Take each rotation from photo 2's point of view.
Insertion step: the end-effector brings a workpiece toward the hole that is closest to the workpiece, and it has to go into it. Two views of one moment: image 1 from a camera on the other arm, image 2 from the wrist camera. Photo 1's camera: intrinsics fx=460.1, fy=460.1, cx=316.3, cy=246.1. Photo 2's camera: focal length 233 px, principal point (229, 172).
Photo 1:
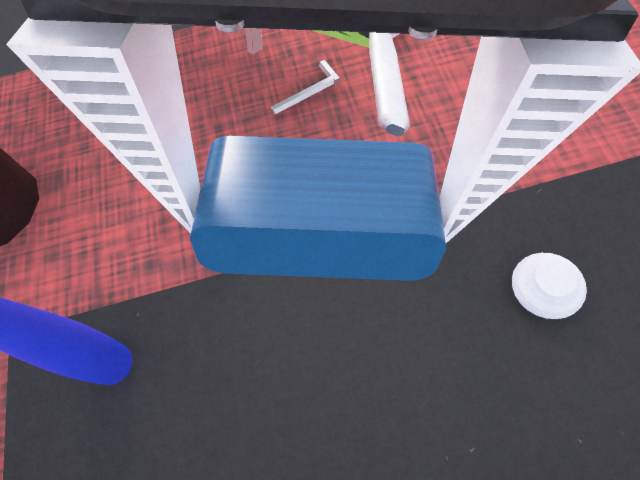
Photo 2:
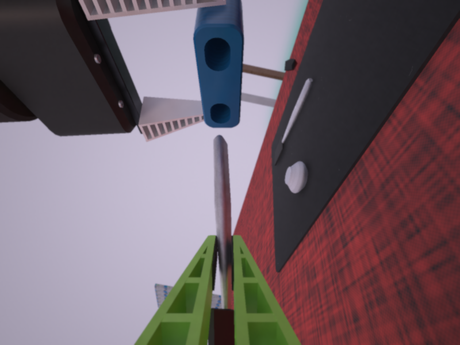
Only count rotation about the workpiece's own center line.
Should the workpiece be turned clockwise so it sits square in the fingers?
Yes
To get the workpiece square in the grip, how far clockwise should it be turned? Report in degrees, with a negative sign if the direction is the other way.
24
